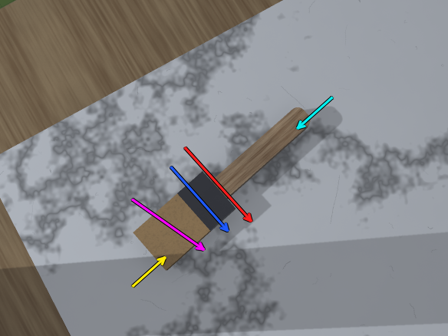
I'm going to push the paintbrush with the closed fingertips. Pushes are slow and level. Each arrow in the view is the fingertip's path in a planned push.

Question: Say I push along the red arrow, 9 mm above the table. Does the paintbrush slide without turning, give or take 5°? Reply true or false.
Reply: false
